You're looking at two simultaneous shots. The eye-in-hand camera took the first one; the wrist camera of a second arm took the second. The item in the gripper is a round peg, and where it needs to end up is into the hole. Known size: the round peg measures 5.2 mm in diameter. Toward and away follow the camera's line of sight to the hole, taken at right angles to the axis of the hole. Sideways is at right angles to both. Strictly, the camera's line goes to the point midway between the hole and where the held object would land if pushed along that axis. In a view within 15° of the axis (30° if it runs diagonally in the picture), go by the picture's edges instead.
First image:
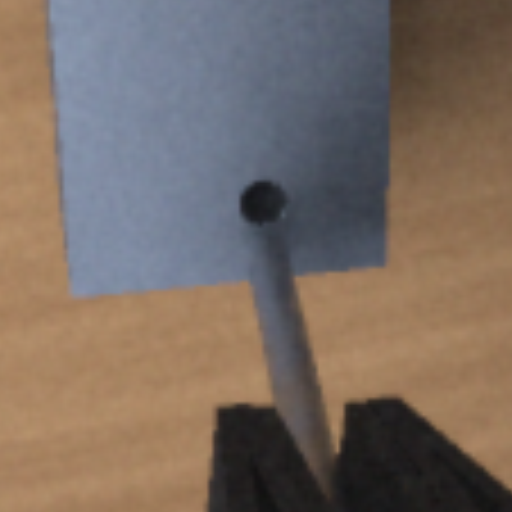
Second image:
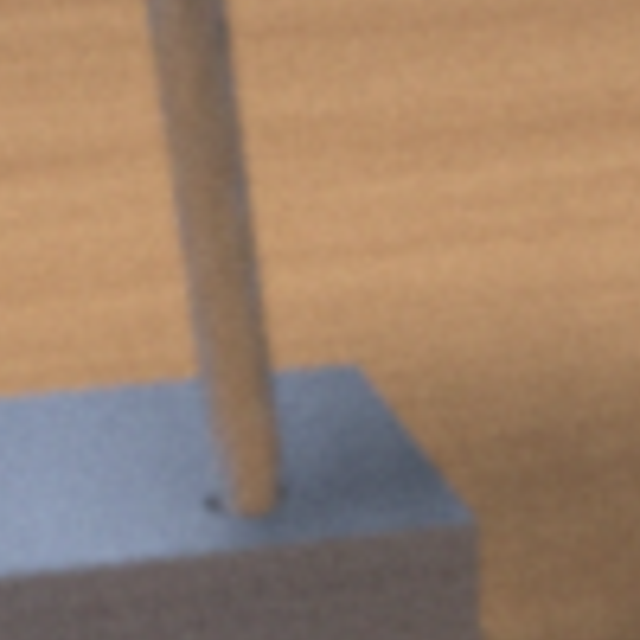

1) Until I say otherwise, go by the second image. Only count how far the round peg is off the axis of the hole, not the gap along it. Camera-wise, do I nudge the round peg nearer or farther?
farther
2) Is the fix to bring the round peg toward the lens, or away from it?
Away from the lens, 5.5 mm.
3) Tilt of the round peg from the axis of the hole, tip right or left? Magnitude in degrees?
right, 3°
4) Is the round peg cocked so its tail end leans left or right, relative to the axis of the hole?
left
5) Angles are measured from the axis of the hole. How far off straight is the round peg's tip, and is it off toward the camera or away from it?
9°, away from the camera
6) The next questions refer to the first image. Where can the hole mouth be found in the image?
[263, 203]
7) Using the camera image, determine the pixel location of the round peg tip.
[265, 250]
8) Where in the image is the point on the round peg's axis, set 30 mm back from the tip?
[299, 409]
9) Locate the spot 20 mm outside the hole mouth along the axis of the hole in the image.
[300, 274]
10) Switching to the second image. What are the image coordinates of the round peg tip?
[253, 507]
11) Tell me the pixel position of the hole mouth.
[242, 500]
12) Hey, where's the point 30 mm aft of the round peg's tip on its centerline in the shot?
[200, 110]
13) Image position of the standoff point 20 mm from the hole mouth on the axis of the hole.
[222, 236]
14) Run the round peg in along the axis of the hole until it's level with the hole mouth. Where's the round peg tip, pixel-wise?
[254, 524]
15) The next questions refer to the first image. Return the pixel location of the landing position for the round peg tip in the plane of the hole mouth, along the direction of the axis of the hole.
[263, 245]
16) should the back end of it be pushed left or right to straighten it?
right
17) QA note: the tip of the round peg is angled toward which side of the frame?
Right
